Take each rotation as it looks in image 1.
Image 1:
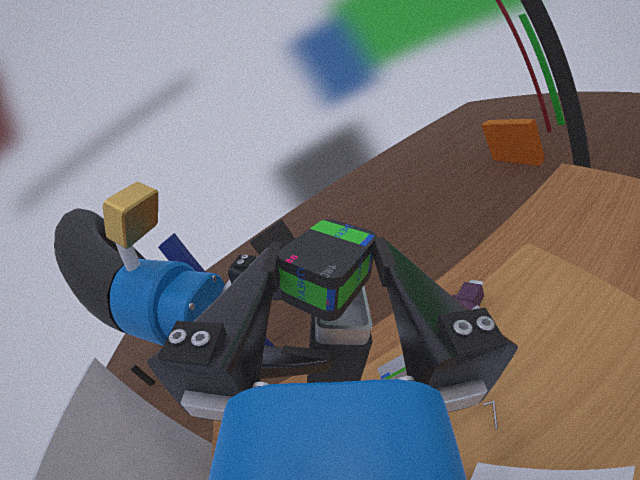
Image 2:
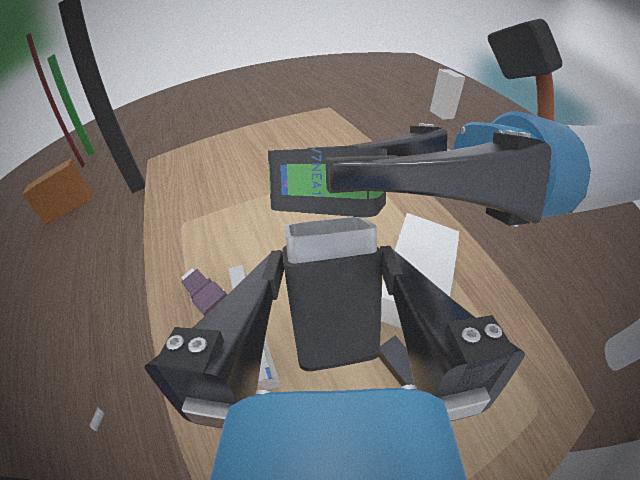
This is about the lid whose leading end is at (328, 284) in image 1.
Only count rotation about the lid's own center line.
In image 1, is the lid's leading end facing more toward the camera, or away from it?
Away
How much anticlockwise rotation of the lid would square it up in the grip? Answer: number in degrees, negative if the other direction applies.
31
